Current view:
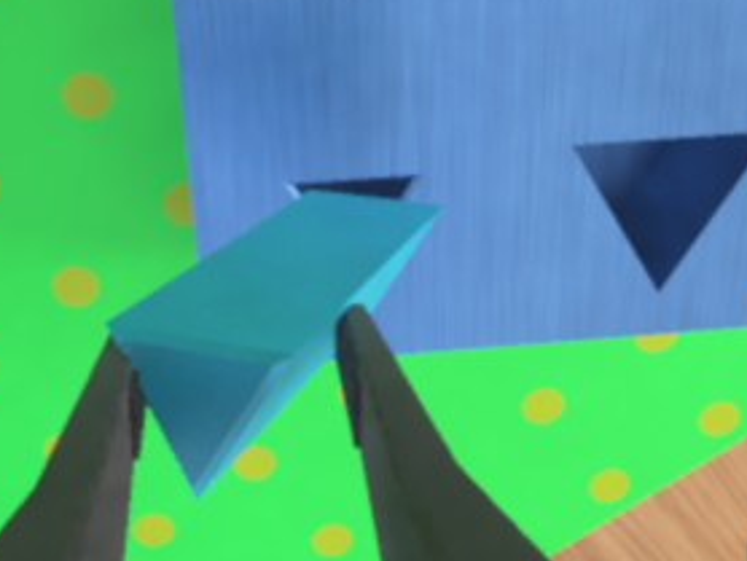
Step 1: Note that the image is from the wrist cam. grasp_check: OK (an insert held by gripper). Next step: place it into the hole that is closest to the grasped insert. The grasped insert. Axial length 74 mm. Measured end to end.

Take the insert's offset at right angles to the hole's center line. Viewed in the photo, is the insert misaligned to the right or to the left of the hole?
Right

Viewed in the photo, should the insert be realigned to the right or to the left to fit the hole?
Left

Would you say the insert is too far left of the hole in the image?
No

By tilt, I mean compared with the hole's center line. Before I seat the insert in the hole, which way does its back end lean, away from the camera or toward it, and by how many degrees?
Toward the camera, by 17 degrees.

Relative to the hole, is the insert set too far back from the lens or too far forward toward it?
Too far forward toward the lens, 11.0 mm.

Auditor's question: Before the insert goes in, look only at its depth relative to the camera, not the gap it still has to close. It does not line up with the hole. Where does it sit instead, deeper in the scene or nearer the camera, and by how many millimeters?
Nearer the camera, 11.0 mm

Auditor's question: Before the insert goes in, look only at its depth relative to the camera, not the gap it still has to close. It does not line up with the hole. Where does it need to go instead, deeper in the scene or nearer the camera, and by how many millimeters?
Deeper in the scene, 11.0 mm

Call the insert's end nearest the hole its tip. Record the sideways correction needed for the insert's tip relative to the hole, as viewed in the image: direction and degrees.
Left, 21°

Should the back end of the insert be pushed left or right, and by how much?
Right, 21°

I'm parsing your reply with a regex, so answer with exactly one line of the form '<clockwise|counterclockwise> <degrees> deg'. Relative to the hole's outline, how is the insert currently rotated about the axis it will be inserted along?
clockwise 2 deg

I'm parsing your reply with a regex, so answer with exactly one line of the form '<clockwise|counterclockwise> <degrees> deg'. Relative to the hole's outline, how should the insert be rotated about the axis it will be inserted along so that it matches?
counterclockwise 2 deg

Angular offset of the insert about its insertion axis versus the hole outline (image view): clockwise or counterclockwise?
clockwise
